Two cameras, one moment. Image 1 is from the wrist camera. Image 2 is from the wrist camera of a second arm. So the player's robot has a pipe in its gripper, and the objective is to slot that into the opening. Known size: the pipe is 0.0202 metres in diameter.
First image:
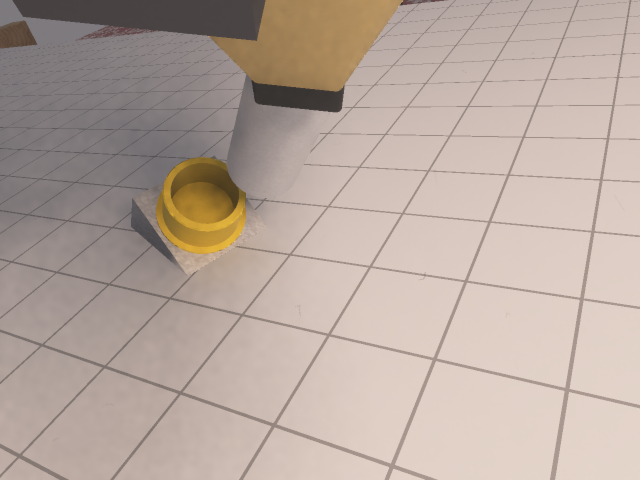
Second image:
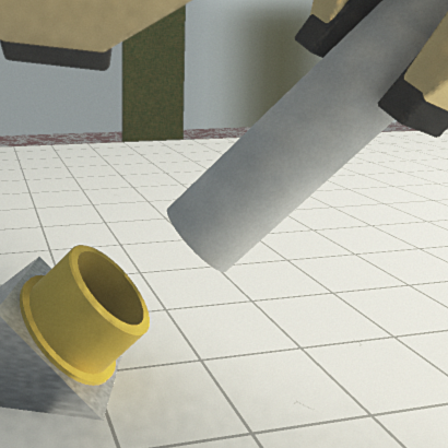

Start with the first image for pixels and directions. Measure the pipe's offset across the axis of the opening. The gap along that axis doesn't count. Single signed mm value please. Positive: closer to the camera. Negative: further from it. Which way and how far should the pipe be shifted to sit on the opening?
3.6

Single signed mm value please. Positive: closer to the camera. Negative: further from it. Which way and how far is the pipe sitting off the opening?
-3.6

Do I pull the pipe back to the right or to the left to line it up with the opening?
left
